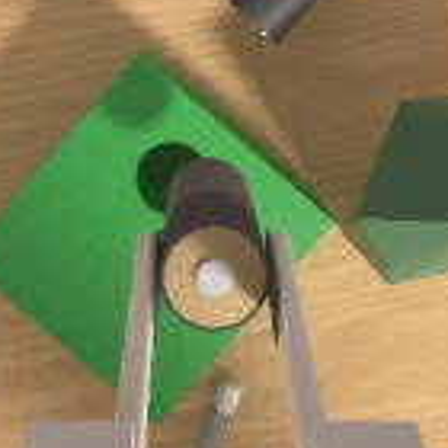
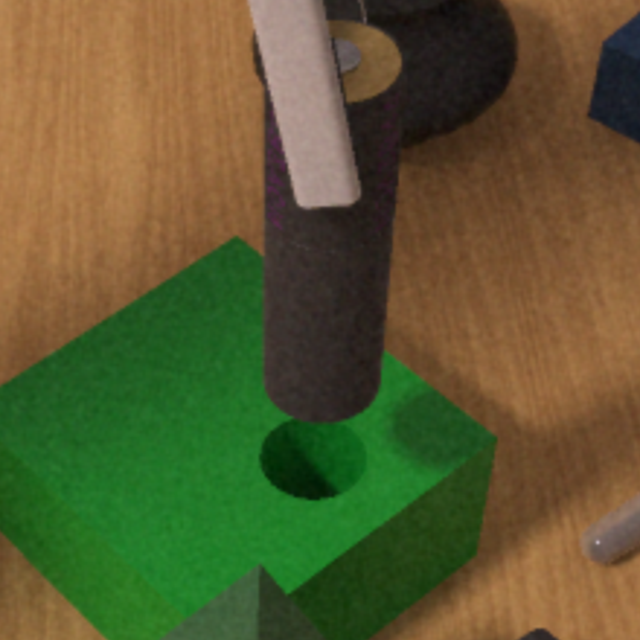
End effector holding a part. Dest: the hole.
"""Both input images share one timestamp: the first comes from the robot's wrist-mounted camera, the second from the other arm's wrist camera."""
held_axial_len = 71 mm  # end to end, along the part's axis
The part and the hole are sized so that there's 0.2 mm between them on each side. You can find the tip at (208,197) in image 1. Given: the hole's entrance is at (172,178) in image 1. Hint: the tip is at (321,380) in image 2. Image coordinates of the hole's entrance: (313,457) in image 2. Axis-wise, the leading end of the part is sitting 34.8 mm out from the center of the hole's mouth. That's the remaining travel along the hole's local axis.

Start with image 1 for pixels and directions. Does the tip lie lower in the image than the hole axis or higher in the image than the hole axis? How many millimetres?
Higher, 2 mm
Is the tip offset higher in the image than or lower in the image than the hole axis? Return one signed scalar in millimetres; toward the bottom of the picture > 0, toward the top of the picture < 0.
-2
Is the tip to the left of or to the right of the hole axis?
Right
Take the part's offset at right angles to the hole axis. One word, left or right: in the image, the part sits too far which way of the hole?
right
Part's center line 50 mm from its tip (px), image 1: (212,249)
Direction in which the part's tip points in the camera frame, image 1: [0.00, -0.02, 1.00]
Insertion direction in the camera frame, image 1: [0.00, -0.02, 1.00]
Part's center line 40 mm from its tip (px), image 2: (329,214)
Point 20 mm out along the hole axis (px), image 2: (315,391)
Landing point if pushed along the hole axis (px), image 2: (316,497)
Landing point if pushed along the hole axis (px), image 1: (206,172)
